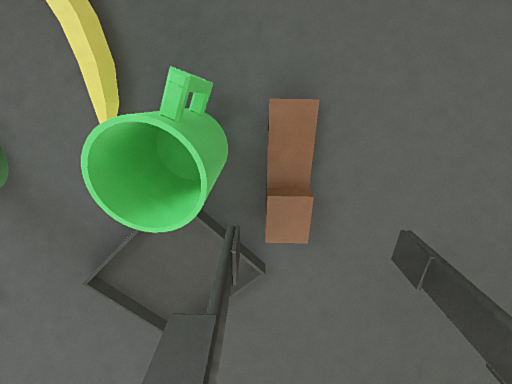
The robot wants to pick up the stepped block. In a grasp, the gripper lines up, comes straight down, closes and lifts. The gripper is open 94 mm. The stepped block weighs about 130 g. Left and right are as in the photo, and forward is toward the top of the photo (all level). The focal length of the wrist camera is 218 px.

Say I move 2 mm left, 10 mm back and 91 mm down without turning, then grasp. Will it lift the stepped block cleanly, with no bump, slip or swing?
Yes

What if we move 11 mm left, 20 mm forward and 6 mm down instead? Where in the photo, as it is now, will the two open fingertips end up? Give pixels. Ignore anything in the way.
(222, 206) and (379, 210)

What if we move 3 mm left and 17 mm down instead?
(237, 225) and (376, 229)

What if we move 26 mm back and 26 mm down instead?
(243, 248) and (367, 251)

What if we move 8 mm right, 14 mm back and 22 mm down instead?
(254, 238) and (384, 242)
